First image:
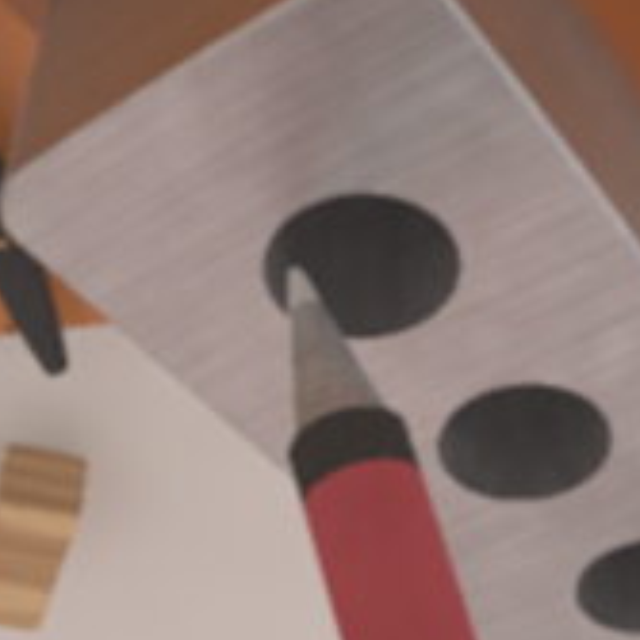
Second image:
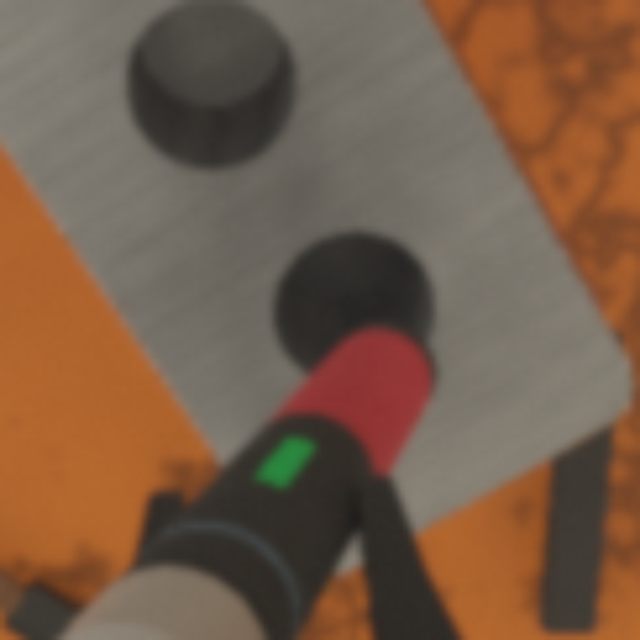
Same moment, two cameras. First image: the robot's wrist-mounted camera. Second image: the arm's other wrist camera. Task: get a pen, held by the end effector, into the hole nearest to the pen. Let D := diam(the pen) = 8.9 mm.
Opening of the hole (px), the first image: [361, 268]
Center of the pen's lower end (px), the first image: [294, 271]
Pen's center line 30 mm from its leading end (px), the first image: [392, 588]
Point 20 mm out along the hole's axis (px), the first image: [363, 445]
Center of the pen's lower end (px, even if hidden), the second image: [409, 340]
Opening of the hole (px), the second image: [354, 311]
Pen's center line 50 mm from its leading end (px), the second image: [321, 460]
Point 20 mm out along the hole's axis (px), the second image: [372, 384]
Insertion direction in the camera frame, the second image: [0.00, -0.37, 0.93]
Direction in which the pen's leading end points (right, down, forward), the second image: [0.23, -0.21, 0.95]
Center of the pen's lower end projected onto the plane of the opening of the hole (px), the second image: [406, 332]
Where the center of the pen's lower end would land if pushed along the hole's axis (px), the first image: [295, 252]
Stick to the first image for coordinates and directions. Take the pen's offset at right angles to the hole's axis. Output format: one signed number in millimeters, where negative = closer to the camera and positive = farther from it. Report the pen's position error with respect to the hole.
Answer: -2
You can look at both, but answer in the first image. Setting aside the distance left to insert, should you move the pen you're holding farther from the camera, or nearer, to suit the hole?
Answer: Farther
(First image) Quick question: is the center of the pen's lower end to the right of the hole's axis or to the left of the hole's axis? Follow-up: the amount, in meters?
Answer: Left, 0.005 m
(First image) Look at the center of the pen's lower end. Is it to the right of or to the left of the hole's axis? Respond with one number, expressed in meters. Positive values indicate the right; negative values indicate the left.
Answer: -0.005
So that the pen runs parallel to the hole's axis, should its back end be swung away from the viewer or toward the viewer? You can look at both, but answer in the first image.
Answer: Toward
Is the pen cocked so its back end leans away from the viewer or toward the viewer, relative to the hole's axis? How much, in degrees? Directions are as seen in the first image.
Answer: Away, 9°
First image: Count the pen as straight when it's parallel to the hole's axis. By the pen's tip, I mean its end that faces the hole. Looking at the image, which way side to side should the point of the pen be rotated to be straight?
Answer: Right
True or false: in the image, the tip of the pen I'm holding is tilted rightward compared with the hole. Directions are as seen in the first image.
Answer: False
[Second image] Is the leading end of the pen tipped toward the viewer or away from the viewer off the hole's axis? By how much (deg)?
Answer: Away, 13°
